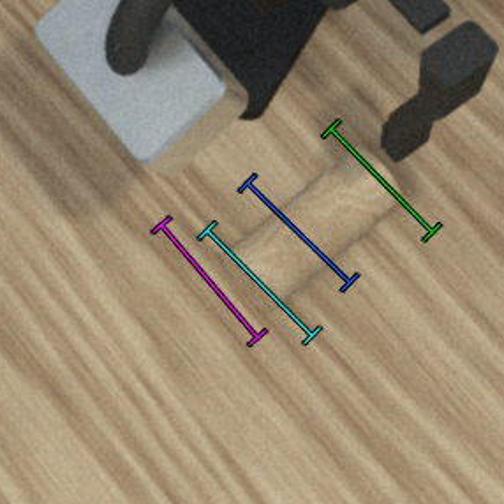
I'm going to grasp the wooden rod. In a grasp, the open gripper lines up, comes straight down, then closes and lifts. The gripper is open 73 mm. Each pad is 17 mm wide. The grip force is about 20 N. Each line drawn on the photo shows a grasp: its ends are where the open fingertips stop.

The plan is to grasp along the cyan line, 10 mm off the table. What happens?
It's held firmly, and lifts cleanly.
